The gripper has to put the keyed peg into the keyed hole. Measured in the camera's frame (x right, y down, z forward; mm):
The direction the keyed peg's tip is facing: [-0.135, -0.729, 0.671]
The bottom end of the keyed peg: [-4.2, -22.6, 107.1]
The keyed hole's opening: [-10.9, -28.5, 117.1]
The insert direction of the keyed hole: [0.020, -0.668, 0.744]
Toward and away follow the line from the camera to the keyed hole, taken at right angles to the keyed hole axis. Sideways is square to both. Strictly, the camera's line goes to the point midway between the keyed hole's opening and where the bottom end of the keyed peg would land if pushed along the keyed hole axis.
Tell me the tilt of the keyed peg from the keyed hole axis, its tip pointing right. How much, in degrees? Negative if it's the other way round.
-10
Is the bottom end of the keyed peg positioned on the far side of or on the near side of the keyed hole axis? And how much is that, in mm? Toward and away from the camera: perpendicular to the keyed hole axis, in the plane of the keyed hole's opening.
3.4 mm to the near side
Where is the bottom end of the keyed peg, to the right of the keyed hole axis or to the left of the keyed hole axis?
Right
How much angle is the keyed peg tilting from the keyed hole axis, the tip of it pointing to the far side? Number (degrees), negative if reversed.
-4
